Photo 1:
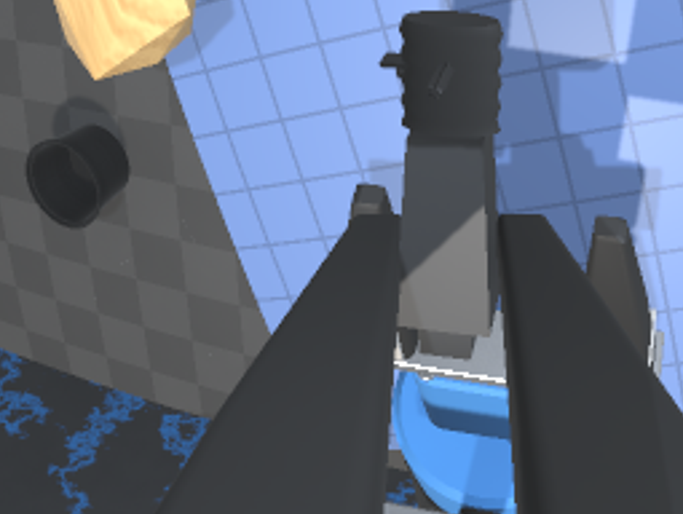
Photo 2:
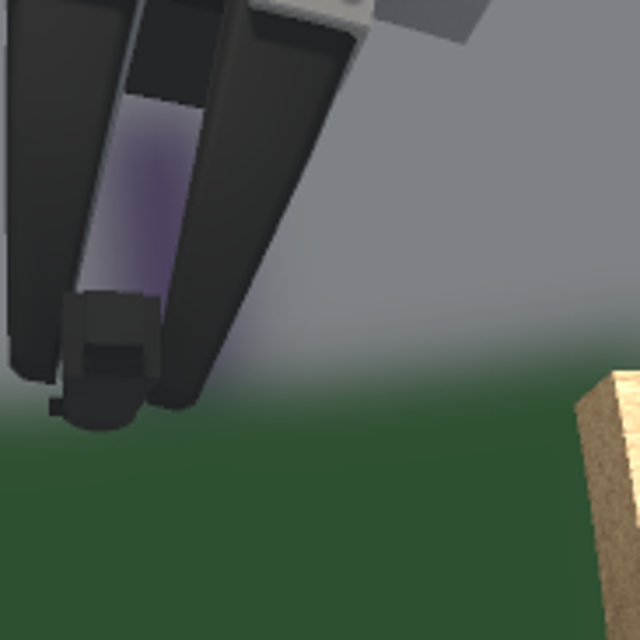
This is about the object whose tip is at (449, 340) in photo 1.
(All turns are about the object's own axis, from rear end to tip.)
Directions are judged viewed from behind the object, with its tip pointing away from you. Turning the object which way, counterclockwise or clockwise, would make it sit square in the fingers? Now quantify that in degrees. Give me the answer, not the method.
counterclockwise, 11°
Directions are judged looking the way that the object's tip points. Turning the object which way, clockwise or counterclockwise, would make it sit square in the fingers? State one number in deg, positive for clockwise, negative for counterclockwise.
-11
